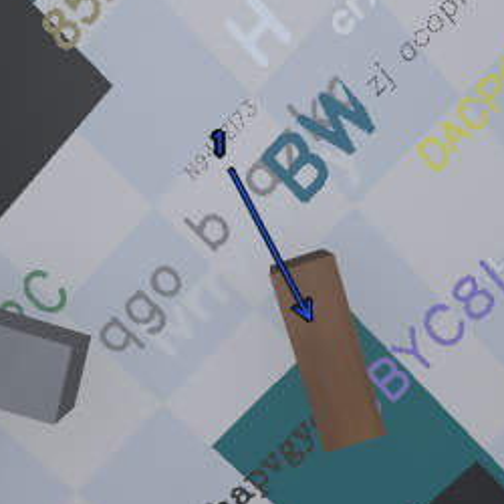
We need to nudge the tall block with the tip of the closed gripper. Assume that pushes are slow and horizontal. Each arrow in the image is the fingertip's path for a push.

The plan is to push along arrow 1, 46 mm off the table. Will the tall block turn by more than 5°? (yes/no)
no

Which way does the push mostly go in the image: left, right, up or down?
down

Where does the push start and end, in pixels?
From (231, 169) to (309, 318)
